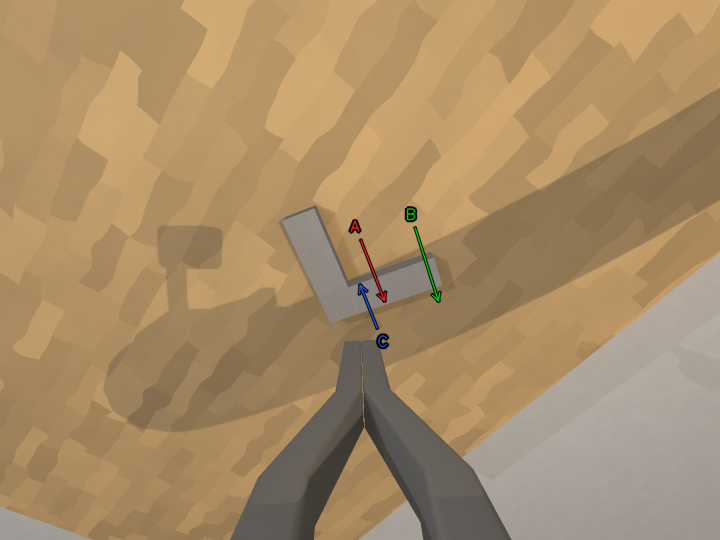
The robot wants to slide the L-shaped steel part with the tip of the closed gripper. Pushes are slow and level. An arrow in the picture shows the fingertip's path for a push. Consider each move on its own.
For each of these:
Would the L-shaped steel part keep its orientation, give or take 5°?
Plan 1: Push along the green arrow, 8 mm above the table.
No
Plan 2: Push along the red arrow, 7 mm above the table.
No
